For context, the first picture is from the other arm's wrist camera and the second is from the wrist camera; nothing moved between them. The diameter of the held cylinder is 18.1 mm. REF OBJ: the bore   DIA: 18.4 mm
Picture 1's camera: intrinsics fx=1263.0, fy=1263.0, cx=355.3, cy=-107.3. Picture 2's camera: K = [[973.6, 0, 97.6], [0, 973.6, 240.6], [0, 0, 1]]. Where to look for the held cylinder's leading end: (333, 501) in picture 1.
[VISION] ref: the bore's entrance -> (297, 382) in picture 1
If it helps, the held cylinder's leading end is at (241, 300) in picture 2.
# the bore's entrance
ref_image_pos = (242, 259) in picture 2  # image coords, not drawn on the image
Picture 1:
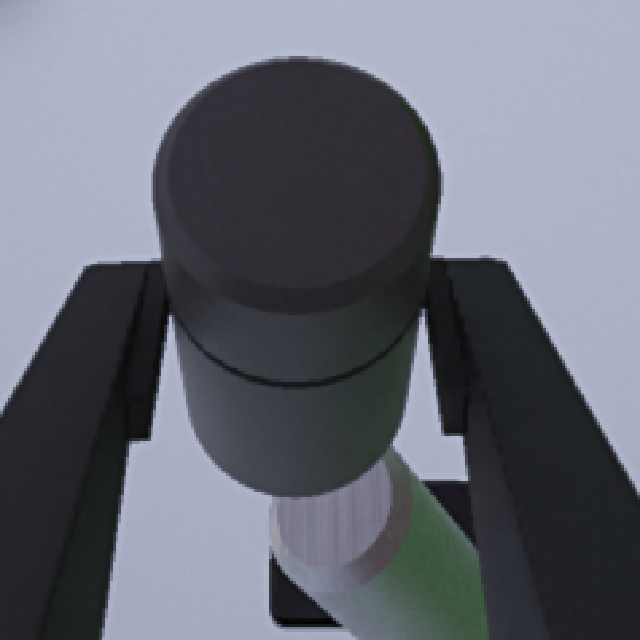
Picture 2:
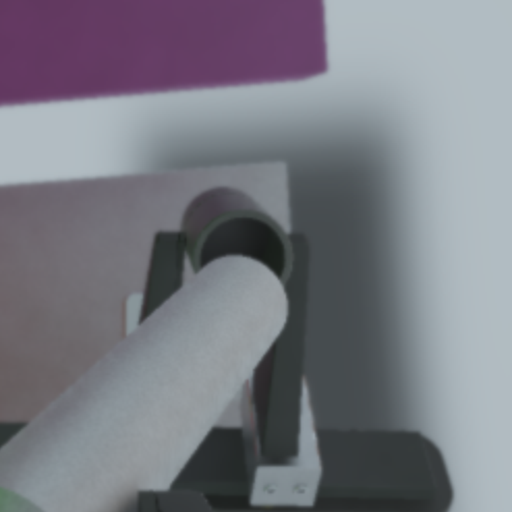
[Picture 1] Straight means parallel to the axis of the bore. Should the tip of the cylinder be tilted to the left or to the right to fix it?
The tip should be tilted to the right.
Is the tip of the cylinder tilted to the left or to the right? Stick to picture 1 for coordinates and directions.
The tip is tilted to the left.
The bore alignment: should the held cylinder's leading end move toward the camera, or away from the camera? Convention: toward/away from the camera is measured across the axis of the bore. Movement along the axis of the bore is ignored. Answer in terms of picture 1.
away
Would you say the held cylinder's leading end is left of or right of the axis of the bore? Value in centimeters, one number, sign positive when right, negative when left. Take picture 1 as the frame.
0.4
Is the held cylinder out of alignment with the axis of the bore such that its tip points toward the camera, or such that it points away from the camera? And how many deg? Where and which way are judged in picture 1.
away, 5°
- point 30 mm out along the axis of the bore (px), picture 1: (297, 485)
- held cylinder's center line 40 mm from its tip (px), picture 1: (443, 619)
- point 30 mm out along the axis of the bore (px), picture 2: (263, 291)
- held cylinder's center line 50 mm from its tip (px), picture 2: (141, 410)
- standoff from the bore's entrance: 3.1 cm
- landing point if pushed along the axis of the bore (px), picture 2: (222, 266)
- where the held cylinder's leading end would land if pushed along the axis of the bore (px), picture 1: (340, 397)
